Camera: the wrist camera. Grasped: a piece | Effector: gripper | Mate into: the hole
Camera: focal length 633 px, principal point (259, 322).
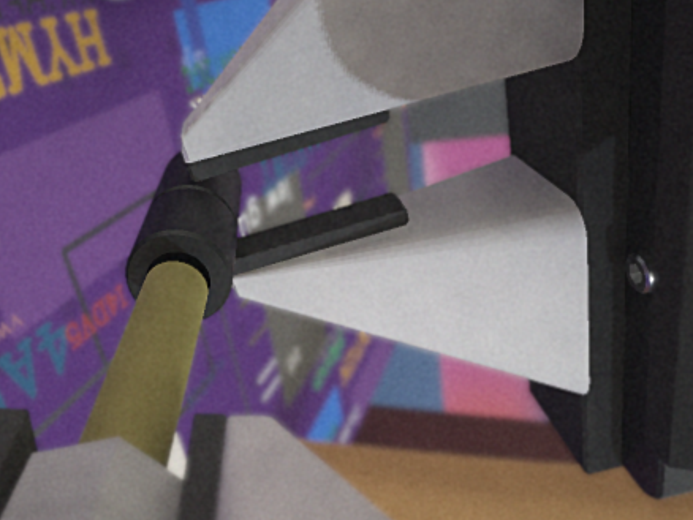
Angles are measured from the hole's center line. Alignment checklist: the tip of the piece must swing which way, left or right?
left

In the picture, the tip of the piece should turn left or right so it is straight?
left
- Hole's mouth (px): (178, 280)
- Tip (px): (176, 289)
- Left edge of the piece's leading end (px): (144, 281)
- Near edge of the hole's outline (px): (185, 253)
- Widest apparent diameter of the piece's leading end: 64 px
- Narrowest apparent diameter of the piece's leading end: 54 px
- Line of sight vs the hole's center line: 31°
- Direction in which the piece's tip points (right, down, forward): [0.05, -0.55, 0.84]
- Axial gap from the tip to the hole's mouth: 2.0 mm
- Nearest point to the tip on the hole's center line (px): (176, 289)
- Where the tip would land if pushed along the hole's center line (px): (178, 280)
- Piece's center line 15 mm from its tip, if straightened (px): (154, 377)
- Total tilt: 2°
